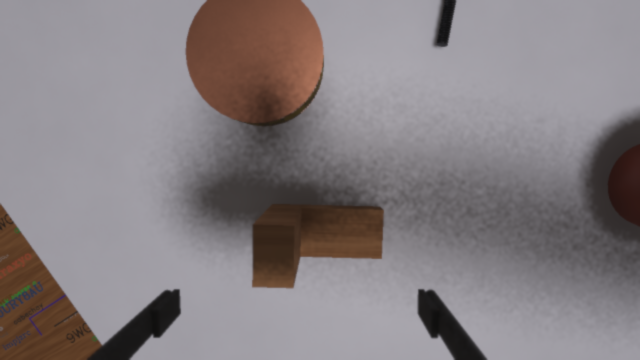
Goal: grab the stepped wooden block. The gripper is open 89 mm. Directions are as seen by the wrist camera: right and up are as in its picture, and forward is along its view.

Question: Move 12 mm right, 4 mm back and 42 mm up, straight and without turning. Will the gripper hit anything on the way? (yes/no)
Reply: no

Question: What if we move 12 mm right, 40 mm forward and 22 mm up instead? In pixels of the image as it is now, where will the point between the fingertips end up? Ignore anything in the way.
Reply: (327, 227)

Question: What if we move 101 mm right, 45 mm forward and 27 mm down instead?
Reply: (507, 325)
